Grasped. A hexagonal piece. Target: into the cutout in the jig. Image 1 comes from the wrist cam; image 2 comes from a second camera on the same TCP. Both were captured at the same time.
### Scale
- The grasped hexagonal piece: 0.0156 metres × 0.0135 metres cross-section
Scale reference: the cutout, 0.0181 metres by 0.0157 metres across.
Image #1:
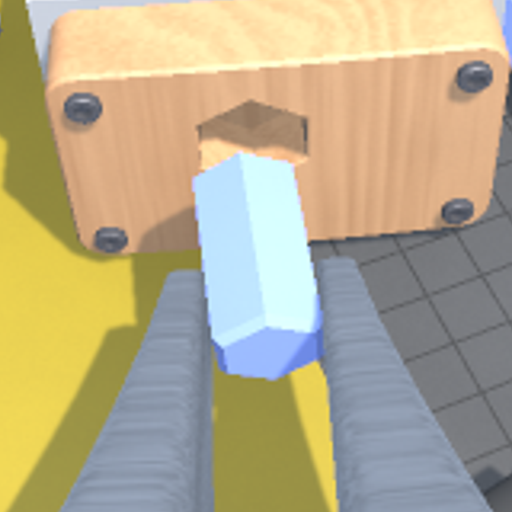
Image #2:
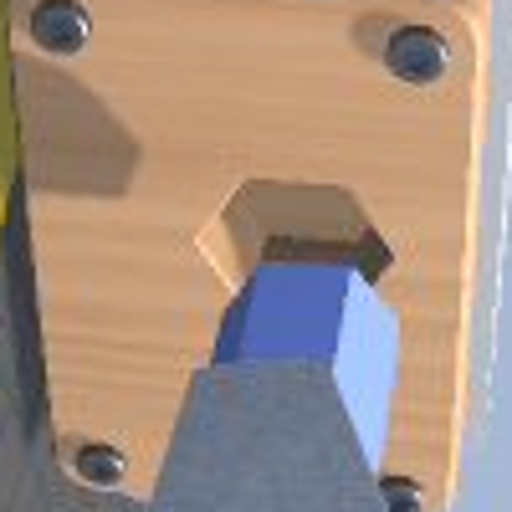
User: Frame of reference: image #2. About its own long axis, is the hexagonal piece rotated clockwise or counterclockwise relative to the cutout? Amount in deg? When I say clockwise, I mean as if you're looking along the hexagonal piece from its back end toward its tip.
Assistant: 3° counterclockwise

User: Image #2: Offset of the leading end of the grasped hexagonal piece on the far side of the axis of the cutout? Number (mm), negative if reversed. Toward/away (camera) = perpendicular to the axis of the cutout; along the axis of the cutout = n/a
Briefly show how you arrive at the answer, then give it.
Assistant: Image #2: tip at (312, 309), cutout at (294, 250)
Image #1: tip at (244, 182), cutout at (253, 143)
Let g be the gap along the axis, d the offset away from image #2's camera, and s the offset to the right in image #2
s ≈ 2.7 mm
In image #2 it looks 4.8 mm out along the axis: 0.66 g + 0.75 d - 0.01 s = 4.8
In image #1 it looks -1.7 mm across the axis (right is positive): 0.98 d + 0.18 s = -1.7
Solving: g = 9.8 mm, d = -2.2 mm
=> -2.2
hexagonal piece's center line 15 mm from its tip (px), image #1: (257, 269)
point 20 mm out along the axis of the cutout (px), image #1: (262, 253)
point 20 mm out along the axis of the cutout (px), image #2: (259, 401)
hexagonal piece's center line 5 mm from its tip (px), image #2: (304, 351)
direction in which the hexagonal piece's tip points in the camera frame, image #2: [0.18, -0.50, 0.85]
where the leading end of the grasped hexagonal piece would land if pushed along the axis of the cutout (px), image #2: (328, 238)
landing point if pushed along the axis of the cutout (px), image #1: (240, 130)

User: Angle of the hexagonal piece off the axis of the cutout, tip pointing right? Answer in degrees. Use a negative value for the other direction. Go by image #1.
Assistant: -3

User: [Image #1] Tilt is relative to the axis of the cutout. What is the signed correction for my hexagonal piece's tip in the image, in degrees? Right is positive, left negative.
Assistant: 3°
